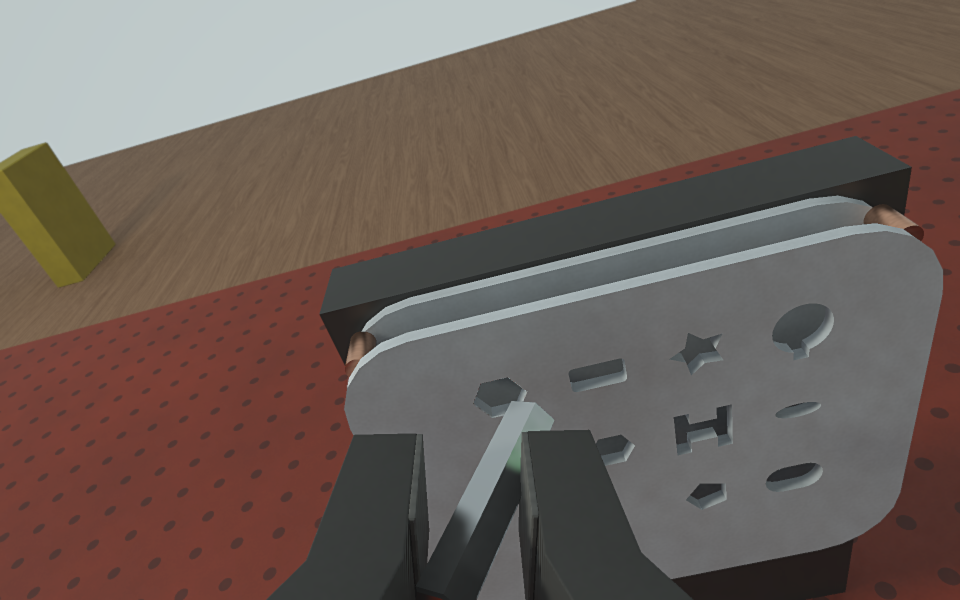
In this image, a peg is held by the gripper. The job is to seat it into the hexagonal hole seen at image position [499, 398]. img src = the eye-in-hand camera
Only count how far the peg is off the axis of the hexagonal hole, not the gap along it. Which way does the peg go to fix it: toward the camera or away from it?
Away from the camera, 6 mm.

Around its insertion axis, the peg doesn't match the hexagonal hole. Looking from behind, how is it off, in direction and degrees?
Counter-clockwise by 7°

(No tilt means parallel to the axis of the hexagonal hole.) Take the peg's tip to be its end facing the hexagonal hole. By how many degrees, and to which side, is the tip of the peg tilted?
28° to the right

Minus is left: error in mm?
5 mm

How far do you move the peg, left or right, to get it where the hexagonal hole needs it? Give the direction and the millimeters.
5 mm left

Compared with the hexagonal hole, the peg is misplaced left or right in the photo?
Right

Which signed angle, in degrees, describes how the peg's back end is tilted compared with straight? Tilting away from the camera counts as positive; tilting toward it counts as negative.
+5°

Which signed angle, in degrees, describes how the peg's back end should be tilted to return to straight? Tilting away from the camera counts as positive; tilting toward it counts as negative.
-5°

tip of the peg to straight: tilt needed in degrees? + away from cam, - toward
+5°
